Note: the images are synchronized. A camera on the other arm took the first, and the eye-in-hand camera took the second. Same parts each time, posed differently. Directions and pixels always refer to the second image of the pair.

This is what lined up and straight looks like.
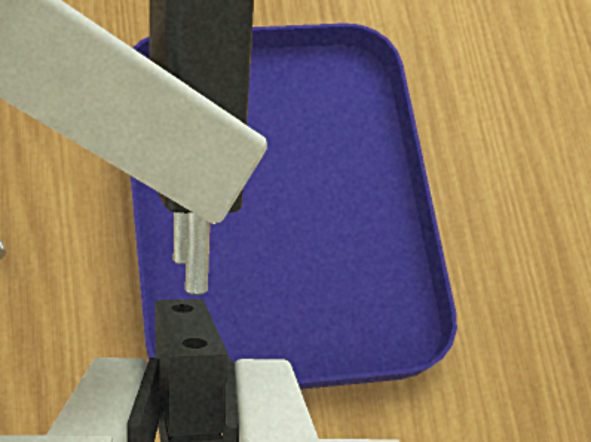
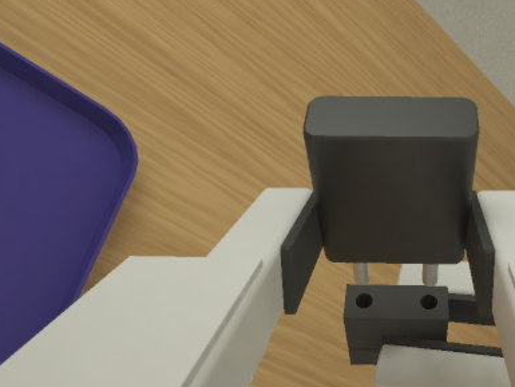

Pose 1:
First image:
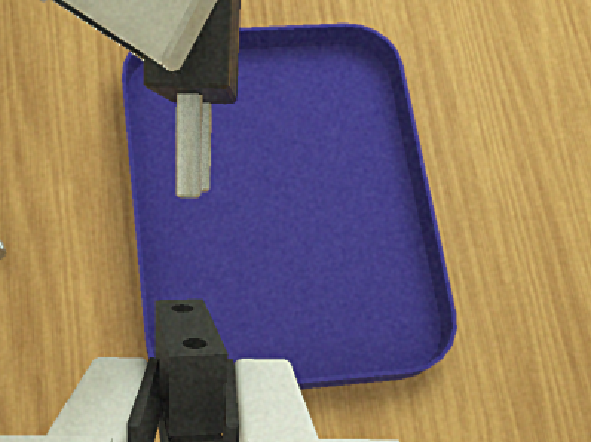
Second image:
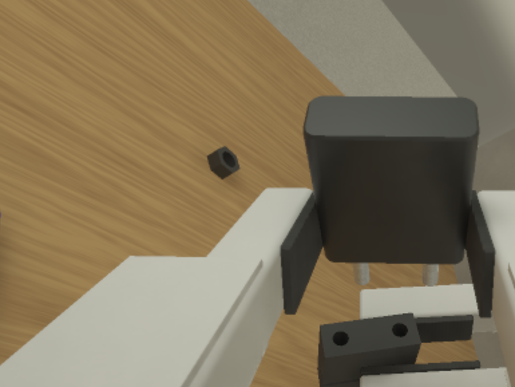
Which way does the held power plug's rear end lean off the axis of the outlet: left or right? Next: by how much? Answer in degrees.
7.7 degrees left

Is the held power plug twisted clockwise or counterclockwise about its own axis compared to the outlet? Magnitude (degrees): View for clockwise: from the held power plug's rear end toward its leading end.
14.7 degrees clockwise

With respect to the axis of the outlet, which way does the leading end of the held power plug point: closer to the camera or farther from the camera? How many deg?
2.4 degrees farther

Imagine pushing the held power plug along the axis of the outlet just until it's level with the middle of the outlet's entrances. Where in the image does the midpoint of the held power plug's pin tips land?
(384, 332)

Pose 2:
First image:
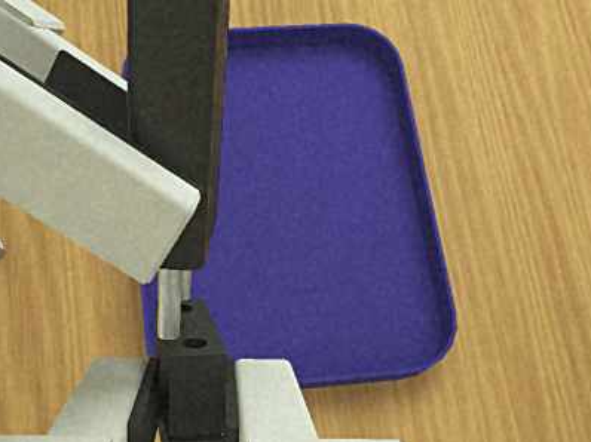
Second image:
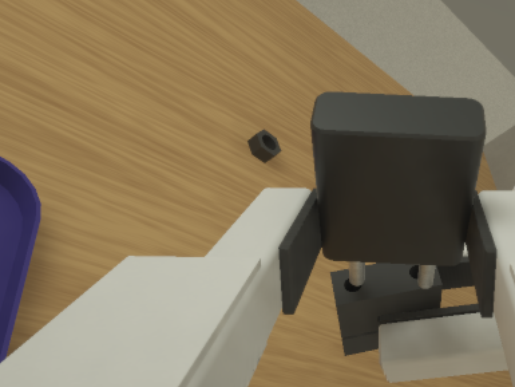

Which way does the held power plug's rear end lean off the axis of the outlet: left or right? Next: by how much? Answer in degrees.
2.8 degrees right

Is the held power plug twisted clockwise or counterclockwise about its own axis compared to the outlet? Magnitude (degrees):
14.2 degrees clockwise

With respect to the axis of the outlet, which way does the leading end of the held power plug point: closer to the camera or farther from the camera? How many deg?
1.0 degrees closer

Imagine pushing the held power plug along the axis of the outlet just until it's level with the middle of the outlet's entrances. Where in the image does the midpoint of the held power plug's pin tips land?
(391, 286)

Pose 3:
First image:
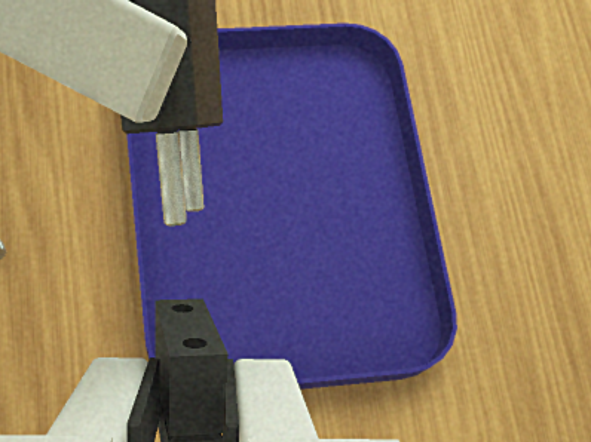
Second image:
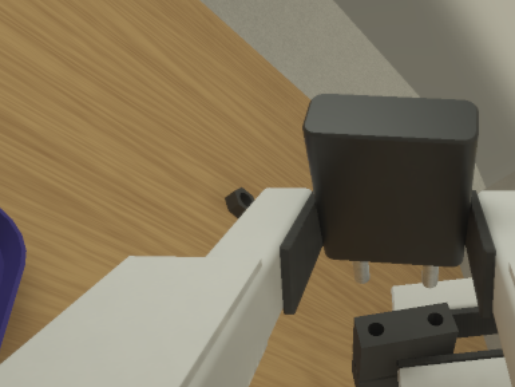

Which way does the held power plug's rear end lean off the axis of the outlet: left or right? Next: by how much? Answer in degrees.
4.3 degrees left

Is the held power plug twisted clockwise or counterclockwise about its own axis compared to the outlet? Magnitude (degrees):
19.3 degrees clockwise

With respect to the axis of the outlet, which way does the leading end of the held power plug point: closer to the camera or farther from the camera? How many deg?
7.2 degrees farther

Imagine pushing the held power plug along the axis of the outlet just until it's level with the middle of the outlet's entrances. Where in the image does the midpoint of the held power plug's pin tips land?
(390, 327)
